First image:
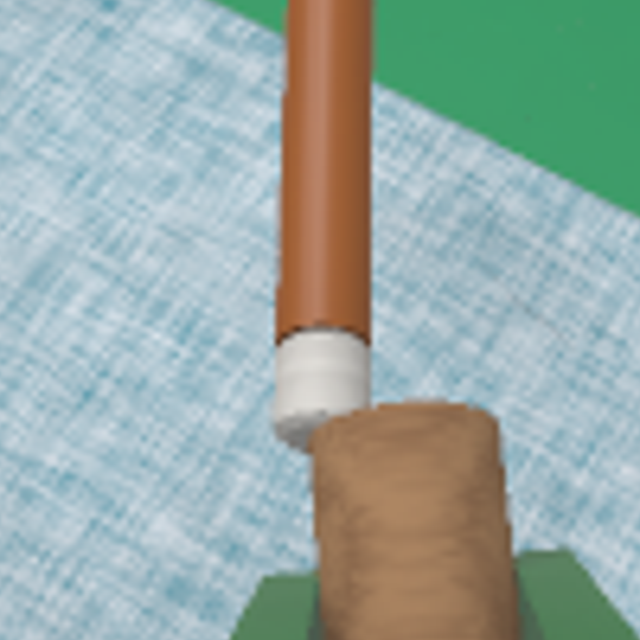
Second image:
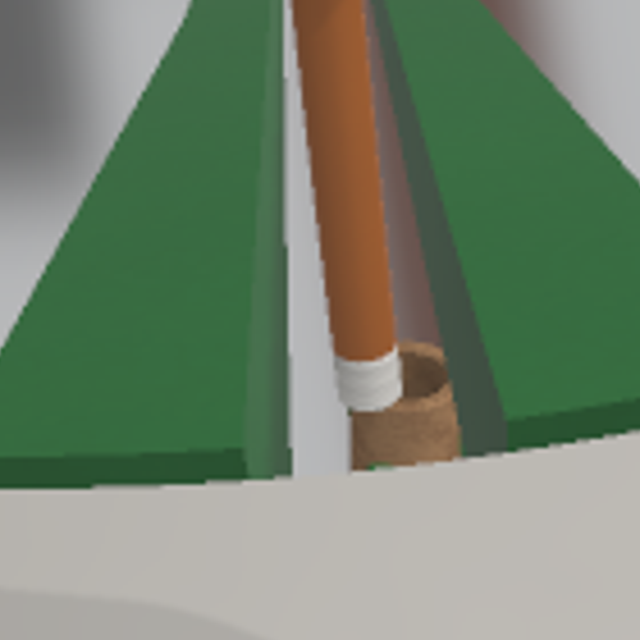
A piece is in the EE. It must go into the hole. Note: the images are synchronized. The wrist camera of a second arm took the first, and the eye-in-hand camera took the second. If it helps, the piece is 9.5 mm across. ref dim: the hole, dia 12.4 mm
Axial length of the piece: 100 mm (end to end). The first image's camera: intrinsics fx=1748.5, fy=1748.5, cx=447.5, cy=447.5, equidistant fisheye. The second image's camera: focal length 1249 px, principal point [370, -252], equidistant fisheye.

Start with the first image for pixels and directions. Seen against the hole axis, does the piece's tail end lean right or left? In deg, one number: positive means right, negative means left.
+4
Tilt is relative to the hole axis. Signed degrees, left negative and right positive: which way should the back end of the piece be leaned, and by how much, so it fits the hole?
-4°
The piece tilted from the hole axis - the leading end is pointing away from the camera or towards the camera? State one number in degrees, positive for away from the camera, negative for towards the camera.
-5
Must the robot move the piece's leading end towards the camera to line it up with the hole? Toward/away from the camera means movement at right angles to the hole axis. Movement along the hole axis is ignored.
yes
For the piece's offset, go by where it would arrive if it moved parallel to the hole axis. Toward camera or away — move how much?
6.3 mm toward the camera.
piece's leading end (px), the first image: [322, 440]
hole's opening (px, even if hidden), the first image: [403, 431]
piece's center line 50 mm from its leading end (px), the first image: [329, 16]
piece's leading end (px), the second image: [370, 397]
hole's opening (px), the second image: [406, 373]
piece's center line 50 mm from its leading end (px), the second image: [337, 98]
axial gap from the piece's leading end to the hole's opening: 1.8 mm
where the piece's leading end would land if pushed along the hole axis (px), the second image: [370, 406]
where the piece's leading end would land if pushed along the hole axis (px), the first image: [323, 458]
